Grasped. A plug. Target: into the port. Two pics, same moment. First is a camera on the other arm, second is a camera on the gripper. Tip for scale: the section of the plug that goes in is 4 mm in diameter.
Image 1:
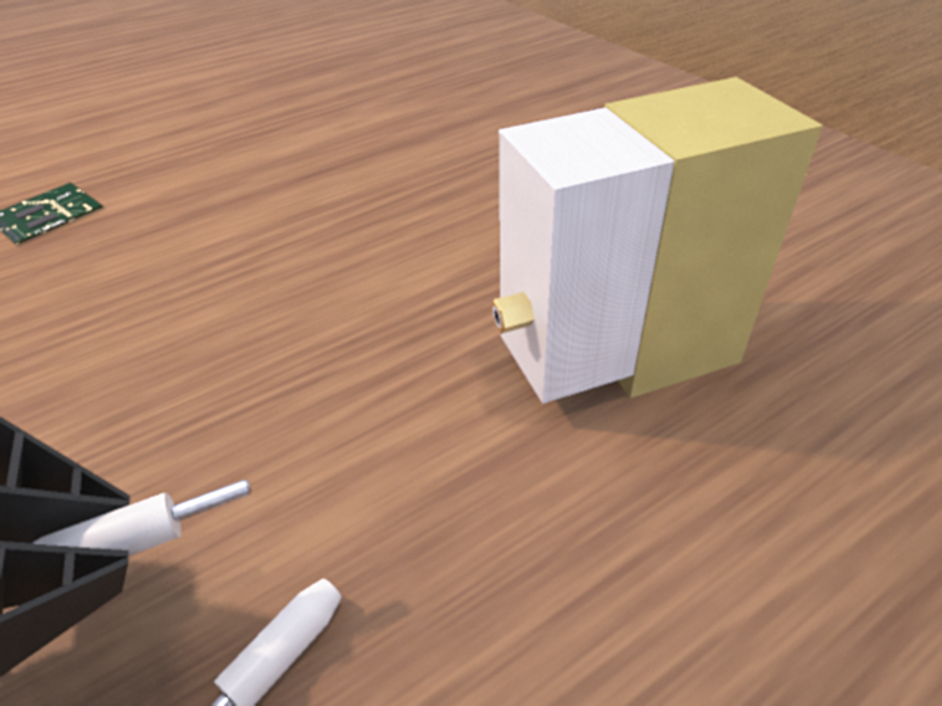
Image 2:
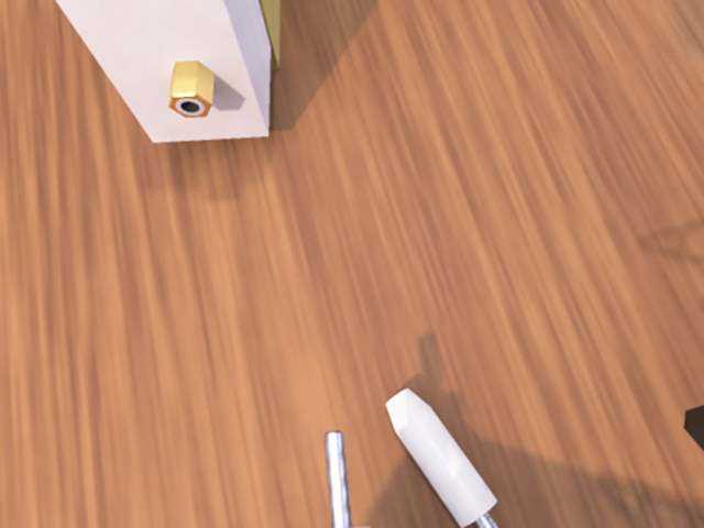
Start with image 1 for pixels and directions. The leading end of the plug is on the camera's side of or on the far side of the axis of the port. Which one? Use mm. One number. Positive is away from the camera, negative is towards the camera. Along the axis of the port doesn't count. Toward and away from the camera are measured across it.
-23
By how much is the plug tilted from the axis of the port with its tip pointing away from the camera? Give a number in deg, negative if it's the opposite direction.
3
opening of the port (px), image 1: [497, 317]
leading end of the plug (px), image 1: [249, 486]
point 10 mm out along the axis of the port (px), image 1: [466, 325]
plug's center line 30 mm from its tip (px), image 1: [118, 534]
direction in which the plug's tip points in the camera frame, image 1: [0.91, -0.32, 0.27]
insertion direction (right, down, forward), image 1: [0.94, -0.27, 0.23]
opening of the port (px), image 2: [190, 107]
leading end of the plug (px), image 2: [333, 431]
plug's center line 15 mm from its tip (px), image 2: [340, 513]
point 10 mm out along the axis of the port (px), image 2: [187, 141]
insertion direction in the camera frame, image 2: [-0.03, -0.94, 0.35]
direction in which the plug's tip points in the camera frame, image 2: [-0.10, -0.93, 0.35]
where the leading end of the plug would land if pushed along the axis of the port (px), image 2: [327, 100]
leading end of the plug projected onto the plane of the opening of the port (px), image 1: [545, 394]
